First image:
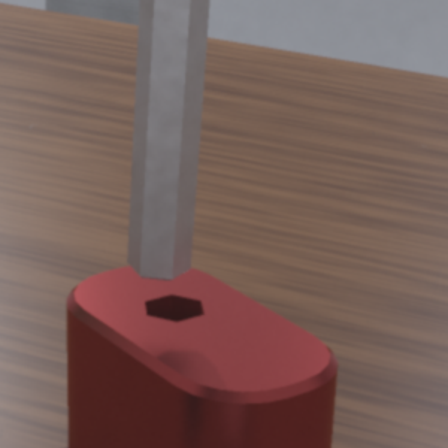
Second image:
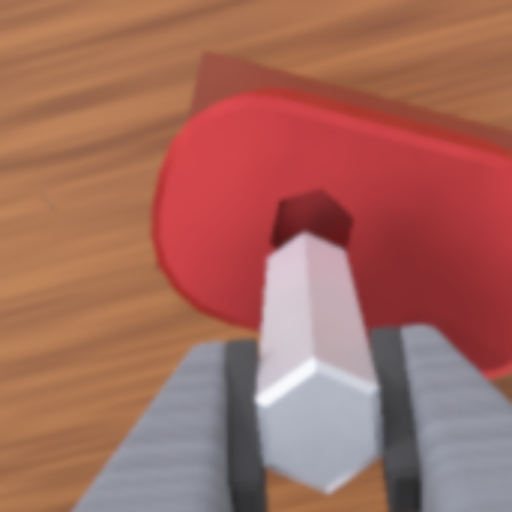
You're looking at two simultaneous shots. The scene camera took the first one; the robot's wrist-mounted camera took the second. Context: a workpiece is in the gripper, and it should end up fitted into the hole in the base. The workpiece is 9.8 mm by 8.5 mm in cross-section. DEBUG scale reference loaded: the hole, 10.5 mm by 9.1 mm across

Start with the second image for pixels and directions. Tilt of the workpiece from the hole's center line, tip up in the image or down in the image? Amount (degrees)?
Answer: 1° up
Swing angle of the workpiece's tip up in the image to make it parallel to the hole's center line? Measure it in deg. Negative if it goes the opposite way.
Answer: -1
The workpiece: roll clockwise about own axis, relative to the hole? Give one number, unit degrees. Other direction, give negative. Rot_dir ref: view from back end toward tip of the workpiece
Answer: -20
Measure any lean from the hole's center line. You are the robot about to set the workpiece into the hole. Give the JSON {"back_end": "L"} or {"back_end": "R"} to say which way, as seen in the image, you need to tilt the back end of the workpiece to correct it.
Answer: {"back_end": "L"}
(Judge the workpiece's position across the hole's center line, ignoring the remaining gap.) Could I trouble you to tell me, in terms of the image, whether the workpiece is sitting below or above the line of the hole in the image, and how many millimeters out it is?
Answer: Below, 4 mm
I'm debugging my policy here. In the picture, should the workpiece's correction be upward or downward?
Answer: Upward
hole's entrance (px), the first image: (174, 308)
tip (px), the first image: (158, 269)
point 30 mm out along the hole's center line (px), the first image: (178, 125)
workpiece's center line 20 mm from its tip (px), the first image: (166, 147)
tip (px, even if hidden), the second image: (308, 275)
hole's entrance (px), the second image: (311, 231)
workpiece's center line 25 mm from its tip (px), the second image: (312, 321)
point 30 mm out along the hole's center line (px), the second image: (297, 272)
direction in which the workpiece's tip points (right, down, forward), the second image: [-0.05, -0.24, 0.97]
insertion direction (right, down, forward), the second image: [0.01, -0.23, 0.97]
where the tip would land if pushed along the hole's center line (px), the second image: (311, 264)
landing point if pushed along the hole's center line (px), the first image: (157, 315)
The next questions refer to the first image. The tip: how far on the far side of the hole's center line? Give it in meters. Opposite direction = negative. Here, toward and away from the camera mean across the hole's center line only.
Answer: -0.003
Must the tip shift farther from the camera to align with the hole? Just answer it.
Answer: yes
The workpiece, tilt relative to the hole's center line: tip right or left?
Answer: left
